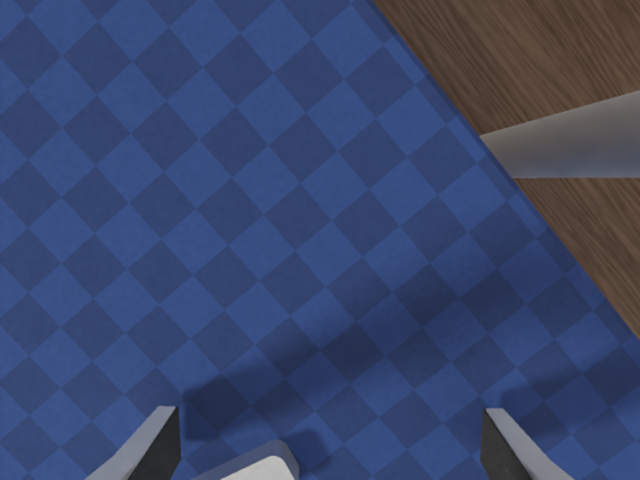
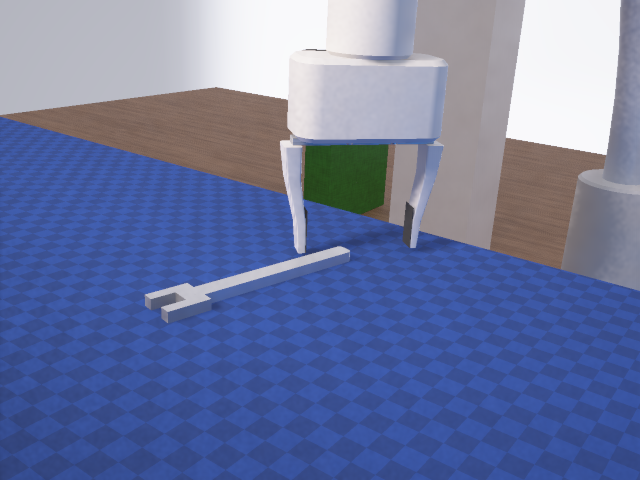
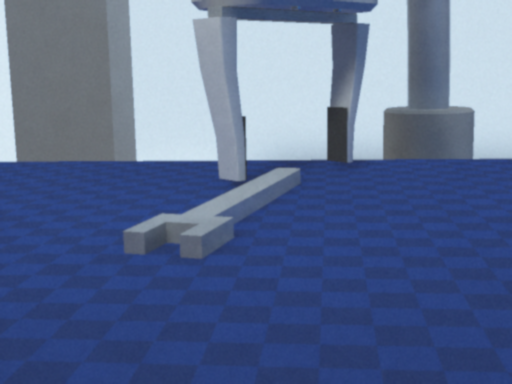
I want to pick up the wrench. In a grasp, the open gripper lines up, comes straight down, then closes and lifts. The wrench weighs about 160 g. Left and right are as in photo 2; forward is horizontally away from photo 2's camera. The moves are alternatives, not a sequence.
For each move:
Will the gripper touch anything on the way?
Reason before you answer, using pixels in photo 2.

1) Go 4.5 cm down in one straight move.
Path of the gripper's tip: (355, 246) to (352, 297)
Height above the table: 0.5 cm to -4.0 cm
After 0.6 cm, a finger hits the table at (402, 247).
Answer: Yes

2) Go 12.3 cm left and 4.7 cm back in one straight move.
Path of the gripper's tip: (355, 246) to (192, 263)
Height above the table: 0.5 cm to 0.5 cm
After 5.2 cm, a finger hits the wrench at (349, 250).
Answer: Yes

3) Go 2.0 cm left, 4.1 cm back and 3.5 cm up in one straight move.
Path of the gripper's tip: (355, 246) to (333, 222)
Height above the table: 0.5 cm to 4.0 cm
Nothing is in the way.
Answer: No

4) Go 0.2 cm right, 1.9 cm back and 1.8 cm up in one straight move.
Path of the gripper's tip: (355, 246) to (360, 234)
Height above the table: 0.5 cm to 2.3 cm
Nothing is in the way.
Answer: No

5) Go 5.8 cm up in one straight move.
Path of the gripper's tip: (355, 246) to (360, 176)
Height above the table: 0.5 cm to 6.3 cm
Nothing is in the way.
Answer: No
